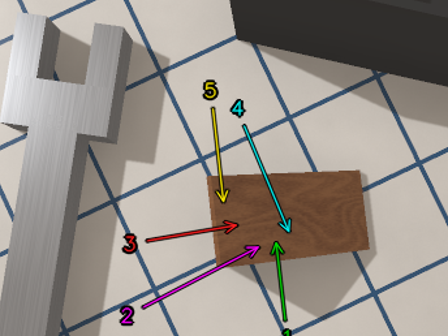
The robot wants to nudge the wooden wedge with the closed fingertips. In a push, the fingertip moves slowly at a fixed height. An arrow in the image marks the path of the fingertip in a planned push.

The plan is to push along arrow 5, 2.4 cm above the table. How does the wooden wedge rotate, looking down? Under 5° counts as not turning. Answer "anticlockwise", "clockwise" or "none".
anticlockwise
